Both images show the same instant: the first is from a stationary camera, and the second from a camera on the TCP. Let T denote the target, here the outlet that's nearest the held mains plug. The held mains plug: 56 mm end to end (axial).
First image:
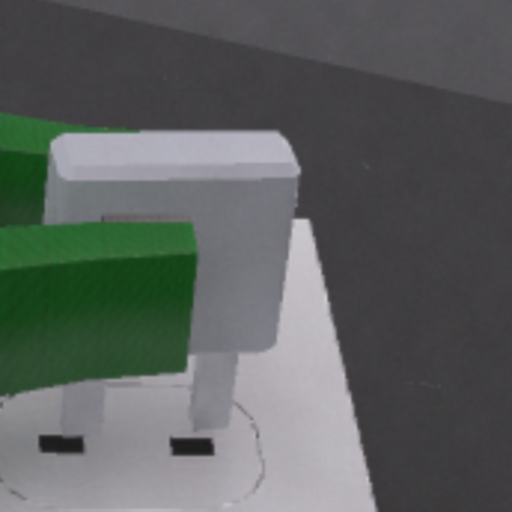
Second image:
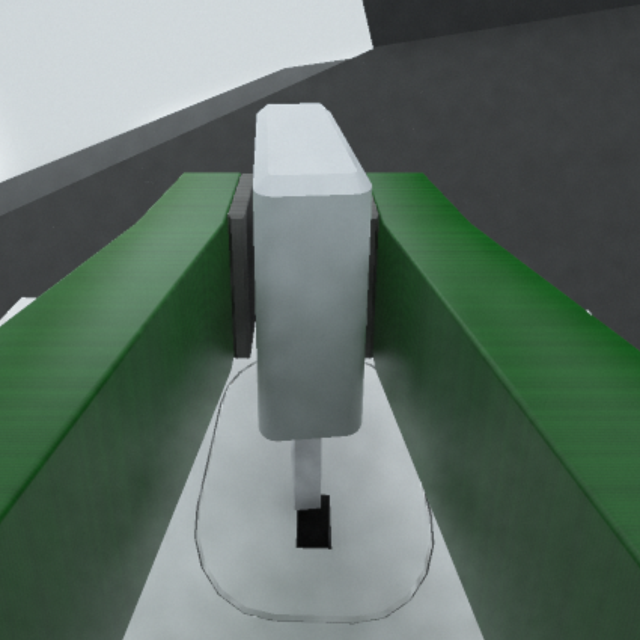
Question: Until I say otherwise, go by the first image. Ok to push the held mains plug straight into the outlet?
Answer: No. Roll the held mains plug 5.8° clockwise, as seen from its rear end. Shift the held mains plug 2.5 mm left and 2.8 mm to the near side. Then push it straight in.
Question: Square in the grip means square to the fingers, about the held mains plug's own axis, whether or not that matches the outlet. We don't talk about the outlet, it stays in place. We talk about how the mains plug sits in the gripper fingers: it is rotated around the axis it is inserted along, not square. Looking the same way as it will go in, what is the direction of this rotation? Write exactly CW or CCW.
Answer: CCW
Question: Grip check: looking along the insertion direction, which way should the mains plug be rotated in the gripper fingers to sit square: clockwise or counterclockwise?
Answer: Clockwise
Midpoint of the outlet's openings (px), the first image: (127, 445)
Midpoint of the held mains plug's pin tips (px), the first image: (144, 427)
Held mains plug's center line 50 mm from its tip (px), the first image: (173, 178)
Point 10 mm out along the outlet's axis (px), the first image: (133, 397)
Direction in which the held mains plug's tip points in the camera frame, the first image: [-0.19, 0.88, 0.43]
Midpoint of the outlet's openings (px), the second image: (313, 451)
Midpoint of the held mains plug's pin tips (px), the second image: (300, 426)
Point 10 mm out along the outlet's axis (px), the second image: (314, 403)
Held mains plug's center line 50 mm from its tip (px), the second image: (301, 166)
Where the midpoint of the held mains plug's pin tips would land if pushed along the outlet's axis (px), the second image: (300, 435)
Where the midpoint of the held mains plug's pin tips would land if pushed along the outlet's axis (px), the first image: (143, 437)
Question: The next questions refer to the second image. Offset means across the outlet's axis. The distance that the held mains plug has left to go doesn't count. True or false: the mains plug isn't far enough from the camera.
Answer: False
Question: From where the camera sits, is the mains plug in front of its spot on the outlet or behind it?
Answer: behind
